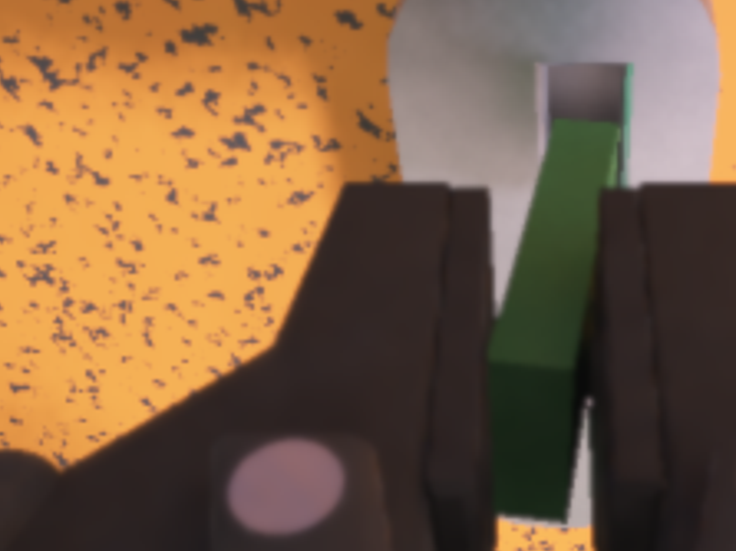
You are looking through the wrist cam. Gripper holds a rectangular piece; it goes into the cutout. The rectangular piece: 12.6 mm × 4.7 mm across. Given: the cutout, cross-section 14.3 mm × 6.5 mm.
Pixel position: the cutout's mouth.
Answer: (584, 145)
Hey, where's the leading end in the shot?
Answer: (583, 194)
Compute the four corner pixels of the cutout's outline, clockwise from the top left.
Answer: (541, 68), (626, 68), (621, 214), (546, 214)
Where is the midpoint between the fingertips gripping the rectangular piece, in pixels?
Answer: (544, 315)
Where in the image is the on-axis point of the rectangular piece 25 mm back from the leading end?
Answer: (535, 417)
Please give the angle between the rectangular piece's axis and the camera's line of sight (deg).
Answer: 32°
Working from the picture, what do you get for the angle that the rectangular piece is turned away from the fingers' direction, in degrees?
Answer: 11°
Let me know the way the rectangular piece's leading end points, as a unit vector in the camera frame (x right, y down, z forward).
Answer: [0.14, -0.64, 0.76]
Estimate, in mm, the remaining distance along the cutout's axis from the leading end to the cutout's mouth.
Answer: 7 mm
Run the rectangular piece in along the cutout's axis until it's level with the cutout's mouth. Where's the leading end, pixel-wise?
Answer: (583, 141)
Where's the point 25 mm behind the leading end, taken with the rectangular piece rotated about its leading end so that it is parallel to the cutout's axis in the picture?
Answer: (583, 451)
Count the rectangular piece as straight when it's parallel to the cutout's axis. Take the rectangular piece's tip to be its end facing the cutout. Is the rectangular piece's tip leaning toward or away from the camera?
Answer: It's leaning away from the camera.
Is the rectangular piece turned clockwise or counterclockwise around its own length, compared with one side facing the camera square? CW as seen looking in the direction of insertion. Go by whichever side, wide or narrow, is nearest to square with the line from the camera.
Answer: counterclockwise
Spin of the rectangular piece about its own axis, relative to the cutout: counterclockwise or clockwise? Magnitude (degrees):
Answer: clockwise, 1°
